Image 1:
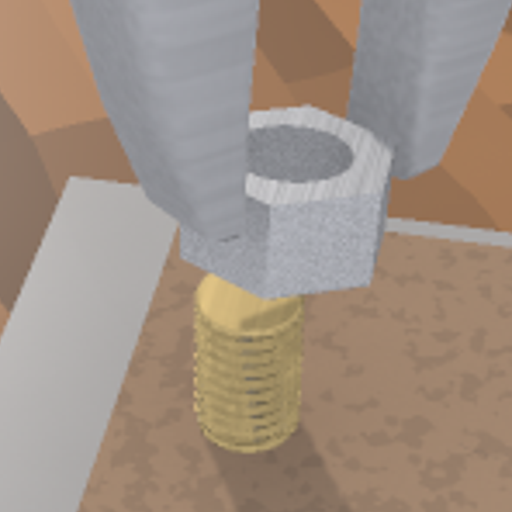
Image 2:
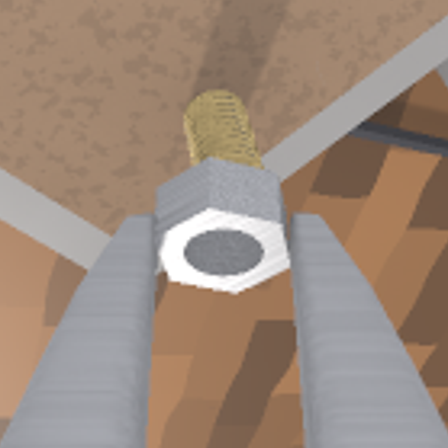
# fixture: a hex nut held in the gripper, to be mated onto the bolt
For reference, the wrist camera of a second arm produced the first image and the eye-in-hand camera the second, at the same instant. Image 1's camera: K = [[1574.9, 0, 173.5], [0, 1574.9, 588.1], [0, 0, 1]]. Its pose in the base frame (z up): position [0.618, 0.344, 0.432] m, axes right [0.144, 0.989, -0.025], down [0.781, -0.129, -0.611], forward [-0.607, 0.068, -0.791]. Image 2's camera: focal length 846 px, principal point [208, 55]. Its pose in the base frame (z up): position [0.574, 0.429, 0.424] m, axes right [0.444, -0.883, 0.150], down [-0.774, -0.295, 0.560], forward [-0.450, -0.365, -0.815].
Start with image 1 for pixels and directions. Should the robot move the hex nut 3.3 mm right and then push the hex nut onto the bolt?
No. That move goes the wrong way. Swing the hex nut's rear end 3° left and 11° to the near side, pivoting on its leading end. Move the hex nut 3.3 mm left. Then slide it straight on.

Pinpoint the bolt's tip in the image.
[249, 295]

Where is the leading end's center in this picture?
[283, 246]

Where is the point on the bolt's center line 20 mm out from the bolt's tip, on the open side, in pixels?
[252, 136]

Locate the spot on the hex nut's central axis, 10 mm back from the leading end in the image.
[291, 155]

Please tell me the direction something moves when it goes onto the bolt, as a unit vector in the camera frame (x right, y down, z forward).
[0.02, 0.61, 0.79]

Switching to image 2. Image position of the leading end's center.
[223, 200]

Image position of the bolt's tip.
[231, 180]

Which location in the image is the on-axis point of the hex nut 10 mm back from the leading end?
[223, 252]

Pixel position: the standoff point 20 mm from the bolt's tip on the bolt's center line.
[254, 270]

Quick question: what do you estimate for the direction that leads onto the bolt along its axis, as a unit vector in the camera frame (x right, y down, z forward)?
[-0.15, -0.56, 0.81]

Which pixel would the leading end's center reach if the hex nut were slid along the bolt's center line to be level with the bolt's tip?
[216, 172]

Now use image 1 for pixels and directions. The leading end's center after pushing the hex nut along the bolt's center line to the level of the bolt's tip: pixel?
[281, 296]

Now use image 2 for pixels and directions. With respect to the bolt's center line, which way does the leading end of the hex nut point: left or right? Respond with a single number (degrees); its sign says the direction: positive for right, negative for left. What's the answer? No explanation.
10

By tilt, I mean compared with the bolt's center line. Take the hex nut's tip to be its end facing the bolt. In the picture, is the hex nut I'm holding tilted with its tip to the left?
No
